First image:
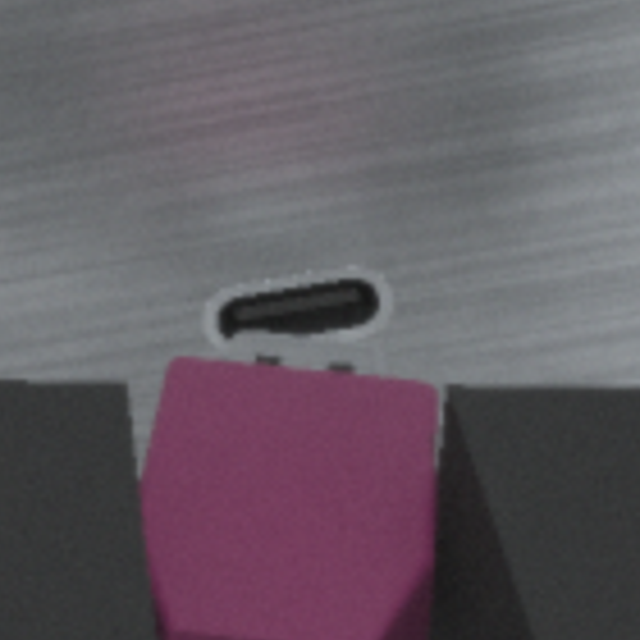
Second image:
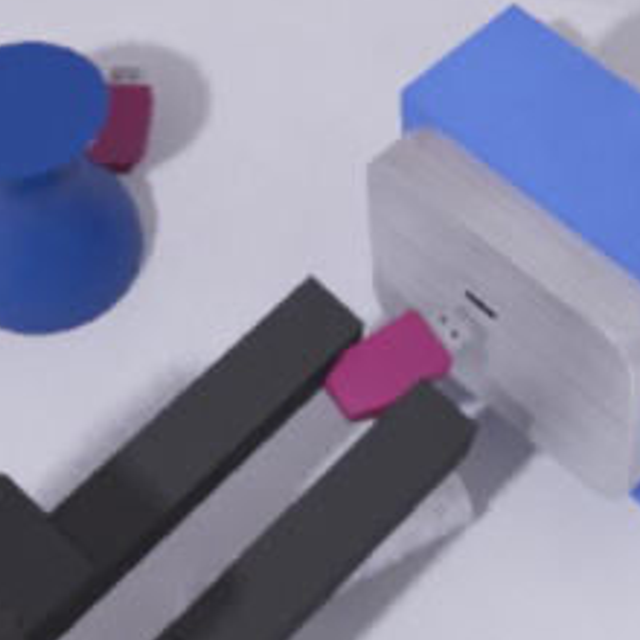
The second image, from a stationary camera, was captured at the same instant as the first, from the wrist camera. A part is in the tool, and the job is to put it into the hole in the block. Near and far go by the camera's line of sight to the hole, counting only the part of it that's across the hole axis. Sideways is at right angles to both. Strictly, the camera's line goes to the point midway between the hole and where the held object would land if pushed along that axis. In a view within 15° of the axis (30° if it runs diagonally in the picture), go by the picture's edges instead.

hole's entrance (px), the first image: (297, 311)
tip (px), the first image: (306, 355)
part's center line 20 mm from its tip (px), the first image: (279, 569)
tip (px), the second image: (461, 321)
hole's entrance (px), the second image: (480, 304)
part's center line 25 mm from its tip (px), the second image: (353, 391)
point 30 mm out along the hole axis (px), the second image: (364, 405)
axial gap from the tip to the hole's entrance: 5 mm
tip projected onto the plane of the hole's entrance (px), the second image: (480, 304)
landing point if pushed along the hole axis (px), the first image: (300, 308)
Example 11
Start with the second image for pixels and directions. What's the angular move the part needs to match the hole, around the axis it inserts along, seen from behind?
13.3 degrees counterclockwise
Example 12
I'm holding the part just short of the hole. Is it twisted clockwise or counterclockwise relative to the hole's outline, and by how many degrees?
Clockwise, 13.3 degrees.
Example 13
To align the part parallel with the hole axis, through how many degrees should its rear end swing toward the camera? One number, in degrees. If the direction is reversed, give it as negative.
+0.9
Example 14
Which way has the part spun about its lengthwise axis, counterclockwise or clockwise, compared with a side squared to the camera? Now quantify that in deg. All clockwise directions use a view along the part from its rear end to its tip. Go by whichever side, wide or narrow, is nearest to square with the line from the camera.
Hard to tell from this view: probably between 11.0° clockwise and 20.0° counterclockwise. A closer look or another angle would help.
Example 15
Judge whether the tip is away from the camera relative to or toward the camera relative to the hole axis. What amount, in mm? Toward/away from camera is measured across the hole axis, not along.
0 mm
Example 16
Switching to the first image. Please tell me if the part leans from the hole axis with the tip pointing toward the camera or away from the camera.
away
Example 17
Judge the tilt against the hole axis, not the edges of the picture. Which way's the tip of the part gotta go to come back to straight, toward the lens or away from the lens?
Toward
